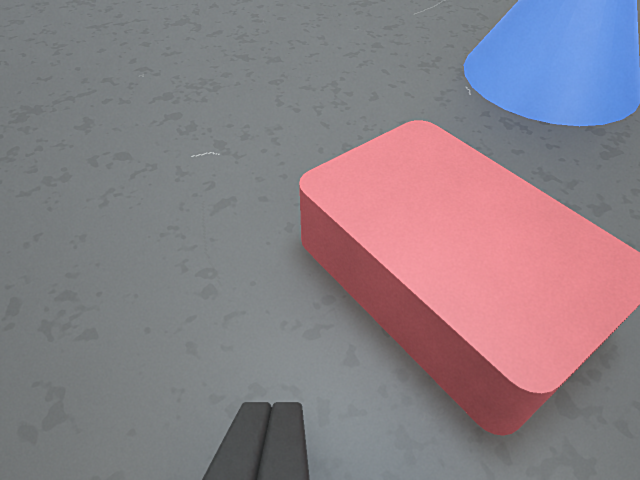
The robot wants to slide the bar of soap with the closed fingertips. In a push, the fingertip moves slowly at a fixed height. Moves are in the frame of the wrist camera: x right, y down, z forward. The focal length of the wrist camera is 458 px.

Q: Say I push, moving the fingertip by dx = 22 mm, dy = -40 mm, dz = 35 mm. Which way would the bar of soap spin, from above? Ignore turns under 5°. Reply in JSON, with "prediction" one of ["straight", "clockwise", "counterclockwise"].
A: {"prediction": "clockwise"}

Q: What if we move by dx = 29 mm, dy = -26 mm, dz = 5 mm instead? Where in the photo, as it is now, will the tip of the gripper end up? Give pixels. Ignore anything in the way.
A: (397, 300)

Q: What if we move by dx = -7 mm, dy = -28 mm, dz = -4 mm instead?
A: (236, 294)

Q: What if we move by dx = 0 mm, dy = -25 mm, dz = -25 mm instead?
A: (257, 327)

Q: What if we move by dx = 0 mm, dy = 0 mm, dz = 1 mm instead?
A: (272, 414)
